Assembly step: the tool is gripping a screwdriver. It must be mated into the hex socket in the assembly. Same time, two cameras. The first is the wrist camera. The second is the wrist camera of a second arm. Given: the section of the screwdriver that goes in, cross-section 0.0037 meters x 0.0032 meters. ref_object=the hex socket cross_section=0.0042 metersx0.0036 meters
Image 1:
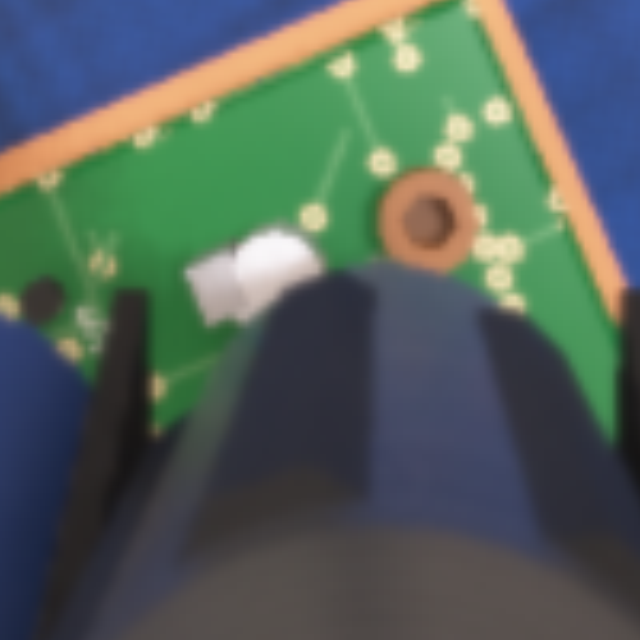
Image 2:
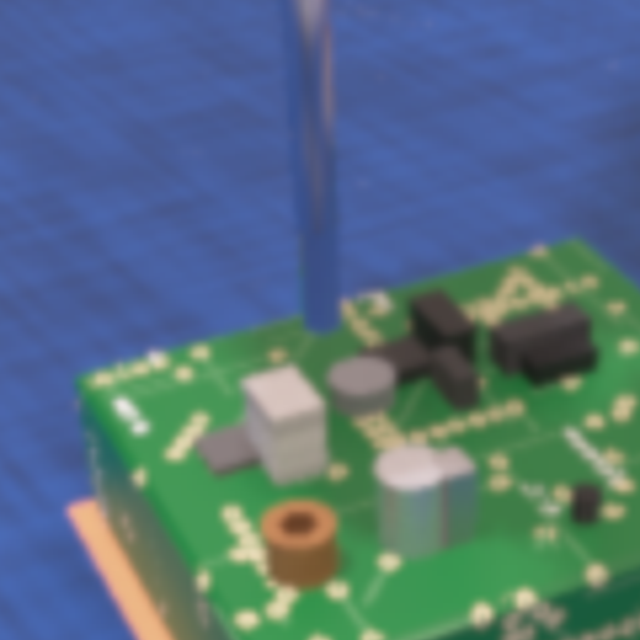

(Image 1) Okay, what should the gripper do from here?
Turn the screwdriver 13 deg anticlockwise, as seen from its back end. Move the screwdriver 3.3 mm to the right and 1.4 mm toward the top of the picture. Then guide it straight in.
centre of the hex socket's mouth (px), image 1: [429, 222]
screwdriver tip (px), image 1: [383, 282]
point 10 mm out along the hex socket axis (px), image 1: [432, 238]
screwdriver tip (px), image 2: [322, 325]
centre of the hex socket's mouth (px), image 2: [298, 523]
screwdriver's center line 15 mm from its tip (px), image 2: [313, 170]
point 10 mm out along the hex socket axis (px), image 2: [292, 438]
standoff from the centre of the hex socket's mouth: 21.1 mm
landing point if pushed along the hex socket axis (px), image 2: [333, 513]
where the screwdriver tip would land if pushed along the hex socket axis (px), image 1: [383, 242]
